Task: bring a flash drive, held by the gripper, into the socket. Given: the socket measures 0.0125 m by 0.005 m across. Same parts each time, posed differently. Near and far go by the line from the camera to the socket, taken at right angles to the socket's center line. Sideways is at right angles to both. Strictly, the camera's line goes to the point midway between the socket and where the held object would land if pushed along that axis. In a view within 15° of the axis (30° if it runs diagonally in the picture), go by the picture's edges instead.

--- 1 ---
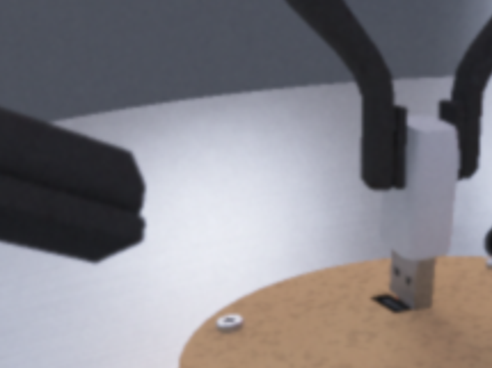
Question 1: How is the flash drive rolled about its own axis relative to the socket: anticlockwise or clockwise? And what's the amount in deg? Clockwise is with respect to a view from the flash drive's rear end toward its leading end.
Clockwise, 2.0 degrees

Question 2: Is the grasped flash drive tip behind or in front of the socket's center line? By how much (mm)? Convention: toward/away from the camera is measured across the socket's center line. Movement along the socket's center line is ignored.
0.0 mm
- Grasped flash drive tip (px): (410, 299)
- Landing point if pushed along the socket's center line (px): (410, 302)
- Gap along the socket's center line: 0.7 mm

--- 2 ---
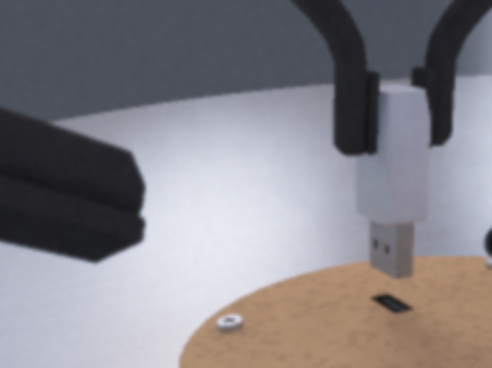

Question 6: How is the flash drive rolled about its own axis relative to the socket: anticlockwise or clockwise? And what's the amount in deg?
0.0 degrees

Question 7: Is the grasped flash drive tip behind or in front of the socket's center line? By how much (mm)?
0.0 mm
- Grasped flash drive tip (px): (391, 270)
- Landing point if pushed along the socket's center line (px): (391, 303)
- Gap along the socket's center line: 7.3 mm

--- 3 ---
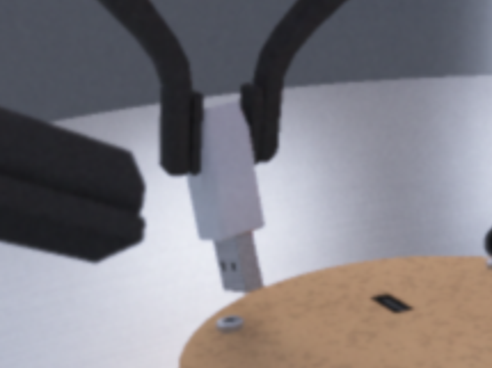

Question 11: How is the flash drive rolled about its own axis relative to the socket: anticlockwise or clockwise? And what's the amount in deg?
Anticlockwise, 8.1 degrees
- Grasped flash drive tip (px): (243, 289)
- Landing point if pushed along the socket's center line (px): (245, 313)
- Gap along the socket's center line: 5.4 mm

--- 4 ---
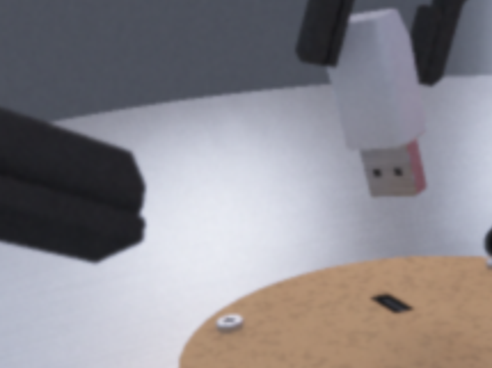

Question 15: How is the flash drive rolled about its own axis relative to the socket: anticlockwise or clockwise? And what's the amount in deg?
Anticlockwise, 29.0 degrees

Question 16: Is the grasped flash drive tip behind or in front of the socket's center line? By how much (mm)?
Behind, 4.8 mm
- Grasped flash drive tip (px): (398, 192)
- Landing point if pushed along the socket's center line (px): (398, 295)
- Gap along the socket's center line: 23.1 mm

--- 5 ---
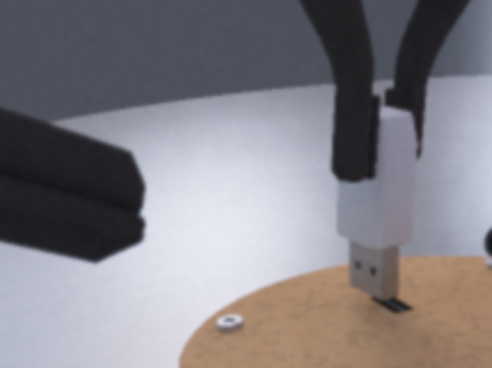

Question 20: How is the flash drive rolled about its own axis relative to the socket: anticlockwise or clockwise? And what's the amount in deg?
Anticlockwise, 10.3 degrees
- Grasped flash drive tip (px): (373, 290)
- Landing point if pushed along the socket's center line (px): (374, 303)
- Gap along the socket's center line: 2.9 mm
